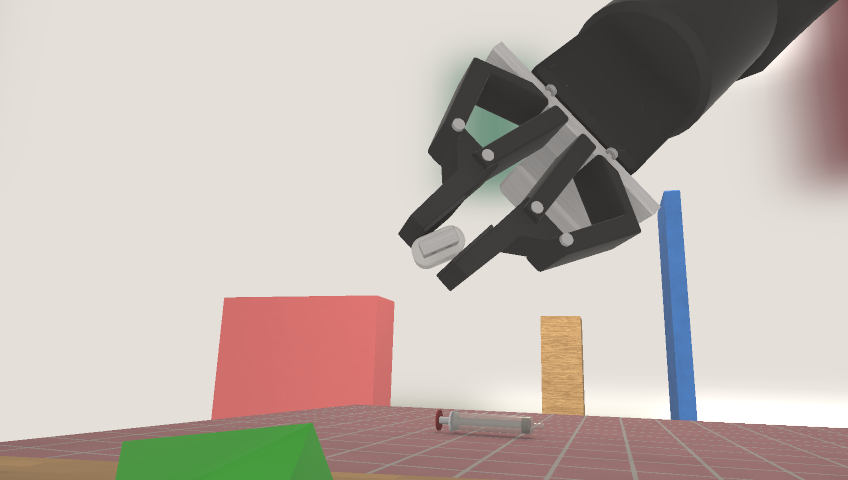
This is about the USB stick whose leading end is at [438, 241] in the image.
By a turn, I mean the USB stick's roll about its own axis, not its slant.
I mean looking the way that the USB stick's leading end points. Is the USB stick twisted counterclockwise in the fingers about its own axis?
yes
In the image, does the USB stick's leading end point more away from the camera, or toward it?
toward
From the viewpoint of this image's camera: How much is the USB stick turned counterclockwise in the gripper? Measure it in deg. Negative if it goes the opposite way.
-19
